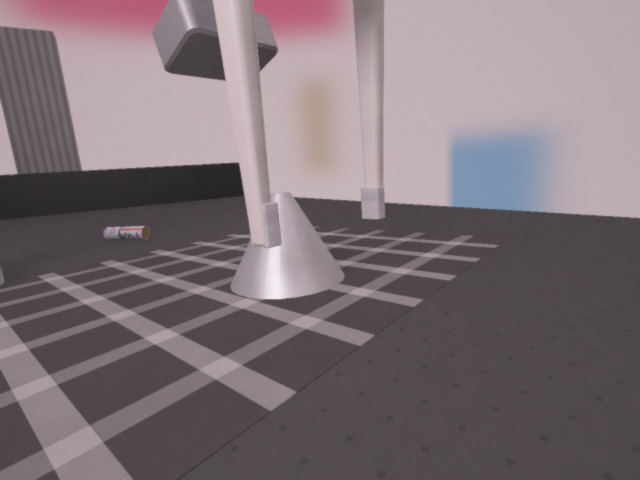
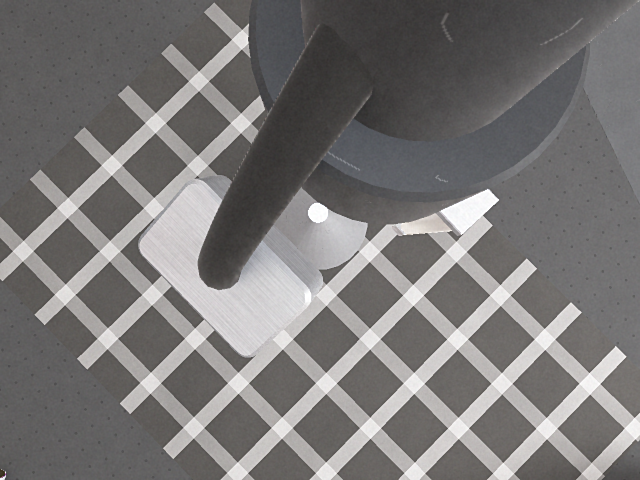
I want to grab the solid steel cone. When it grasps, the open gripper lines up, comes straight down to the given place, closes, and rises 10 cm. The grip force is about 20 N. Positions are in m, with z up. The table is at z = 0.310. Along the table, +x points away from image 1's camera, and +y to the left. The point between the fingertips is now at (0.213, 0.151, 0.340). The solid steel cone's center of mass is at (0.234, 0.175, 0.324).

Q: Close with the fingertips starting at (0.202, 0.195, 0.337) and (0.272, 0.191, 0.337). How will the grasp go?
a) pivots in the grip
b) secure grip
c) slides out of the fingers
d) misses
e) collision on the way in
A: c
